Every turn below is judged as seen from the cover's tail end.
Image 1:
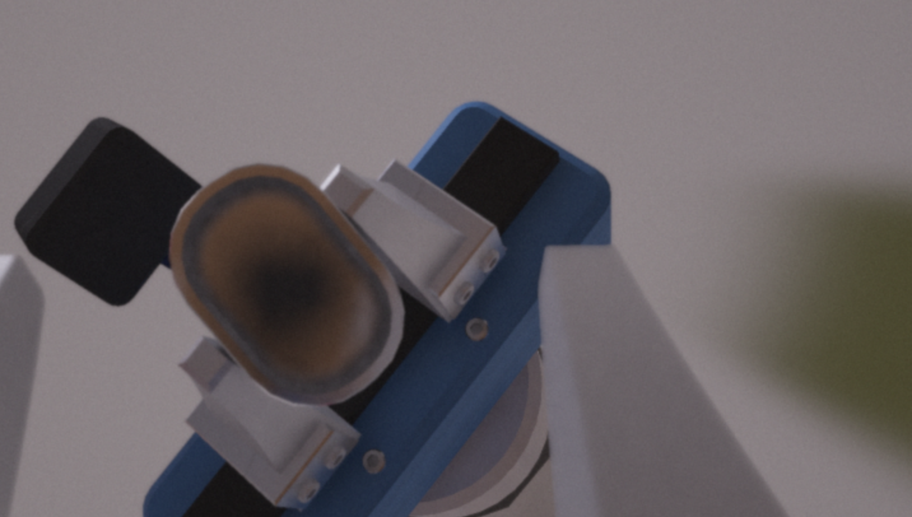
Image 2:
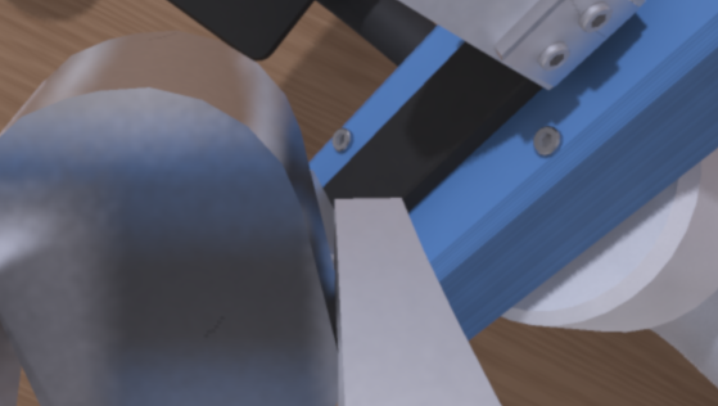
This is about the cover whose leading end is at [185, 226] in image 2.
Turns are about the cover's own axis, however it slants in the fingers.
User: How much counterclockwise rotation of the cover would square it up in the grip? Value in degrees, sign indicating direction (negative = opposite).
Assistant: -12
